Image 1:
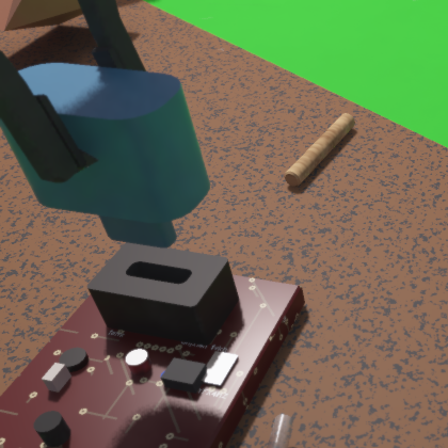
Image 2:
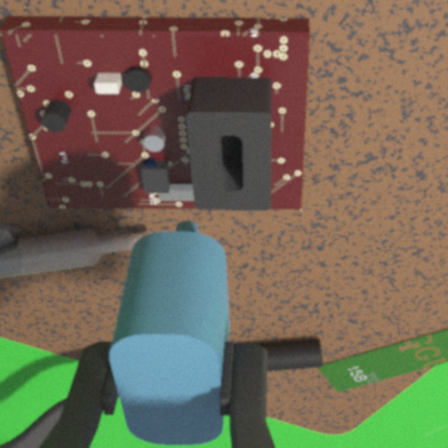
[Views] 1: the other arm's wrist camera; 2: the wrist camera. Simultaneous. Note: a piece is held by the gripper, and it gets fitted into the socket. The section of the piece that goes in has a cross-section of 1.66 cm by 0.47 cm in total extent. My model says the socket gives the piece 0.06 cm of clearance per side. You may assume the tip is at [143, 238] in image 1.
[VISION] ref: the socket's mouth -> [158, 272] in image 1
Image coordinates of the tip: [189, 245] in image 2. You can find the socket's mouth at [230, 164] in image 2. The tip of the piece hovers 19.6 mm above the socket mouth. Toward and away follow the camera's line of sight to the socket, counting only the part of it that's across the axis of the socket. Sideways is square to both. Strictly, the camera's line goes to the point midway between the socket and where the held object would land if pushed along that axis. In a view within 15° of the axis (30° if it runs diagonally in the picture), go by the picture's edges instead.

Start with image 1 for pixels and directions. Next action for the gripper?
Shift the piece 11.4 mm away from the camera. Then push it straight in.
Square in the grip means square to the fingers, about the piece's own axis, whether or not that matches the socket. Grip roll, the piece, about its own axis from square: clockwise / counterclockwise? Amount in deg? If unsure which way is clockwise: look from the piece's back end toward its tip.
0 degrees
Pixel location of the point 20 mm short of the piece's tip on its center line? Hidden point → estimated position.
[113, 164]
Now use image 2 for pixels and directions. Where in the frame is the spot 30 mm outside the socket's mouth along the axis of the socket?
[223, 259]
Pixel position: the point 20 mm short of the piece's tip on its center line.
[179, 318]
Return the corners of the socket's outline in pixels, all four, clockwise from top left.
[216, 135], [242, 135], [243, 191], [220, 191]
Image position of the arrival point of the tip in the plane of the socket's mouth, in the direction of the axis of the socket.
[197, 186]
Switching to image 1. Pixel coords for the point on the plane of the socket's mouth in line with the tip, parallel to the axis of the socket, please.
[167, 299]
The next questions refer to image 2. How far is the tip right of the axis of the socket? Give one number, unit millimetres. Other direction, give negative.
-7.7
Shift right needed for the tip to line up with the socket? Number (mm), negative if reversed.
7.7
